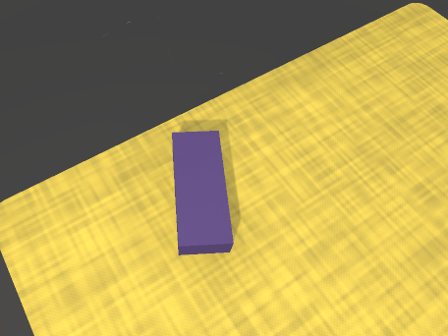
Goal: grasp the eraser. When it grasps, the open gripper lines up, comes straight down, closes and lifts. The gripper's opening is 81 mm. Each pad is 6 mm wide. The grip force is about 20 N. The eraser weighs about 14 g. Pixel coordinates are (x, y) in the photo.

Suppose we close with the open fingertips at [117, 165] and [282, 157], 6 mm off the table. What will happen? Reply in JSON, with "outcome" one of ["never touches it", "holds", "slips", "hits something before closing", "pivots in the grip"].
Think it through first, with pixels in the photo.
Way in: clear.
The fingers overlap it by 6 mm from their tips.
Width at the pads: 22 mm
Once gripped, the pads press on it head-on.
Weight: about 14 g
Center of mass: [199, 189], 15 mm horizontally from the middle of where it's gripped
The pads can hold that.
Answer: {"outcome": "holds"}
